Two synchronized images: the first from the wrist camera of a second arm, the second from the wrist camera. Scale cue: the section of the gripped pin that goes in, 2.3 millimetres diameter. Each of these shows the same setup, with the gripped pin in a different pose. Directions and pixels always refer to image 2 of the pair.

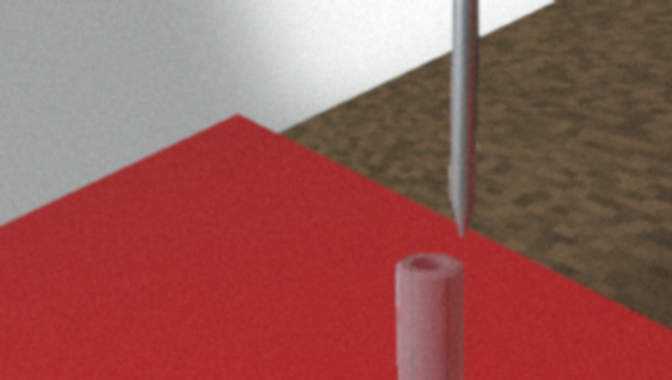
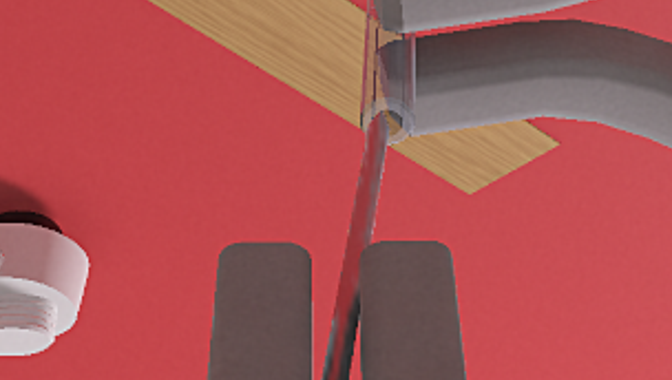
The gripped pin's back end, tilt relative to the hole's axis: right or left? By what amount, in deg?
left, 4°

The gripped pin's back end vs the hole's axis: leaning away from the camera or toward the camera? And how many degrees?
0°

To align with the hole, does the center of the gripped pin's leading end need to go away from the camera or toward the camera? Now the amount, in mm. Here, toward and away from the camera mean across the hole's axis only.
away, 2.8 mm
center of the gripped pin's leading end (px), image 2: (381, 111)

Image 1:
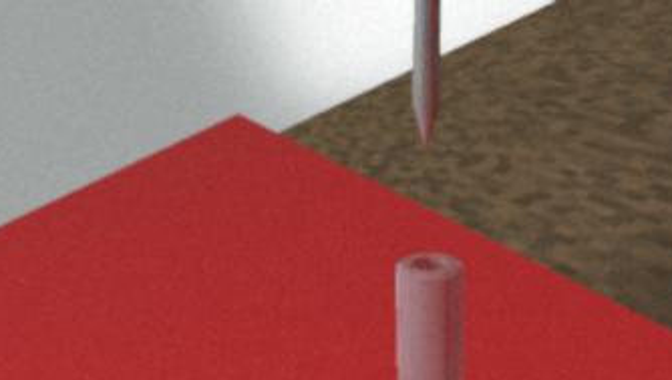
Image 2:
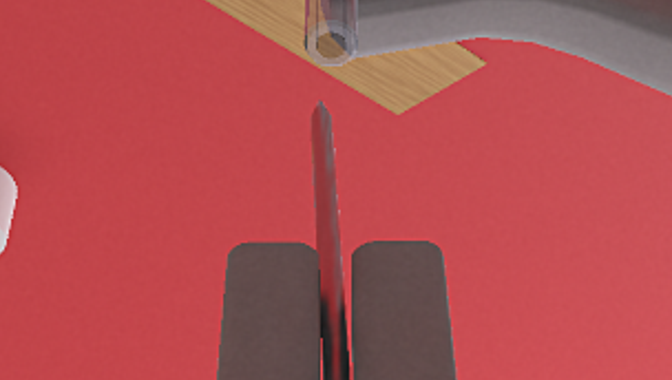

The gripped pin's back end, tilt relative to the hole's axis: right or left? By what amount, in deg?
right, 2°

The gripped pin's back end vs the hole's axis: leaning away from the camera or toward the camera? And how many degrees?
toward, 1°

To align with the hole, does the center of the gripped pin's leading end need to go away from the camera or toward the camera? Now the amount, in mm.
toward, 0.4 mm
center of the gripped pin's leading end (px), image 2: (320, 101)
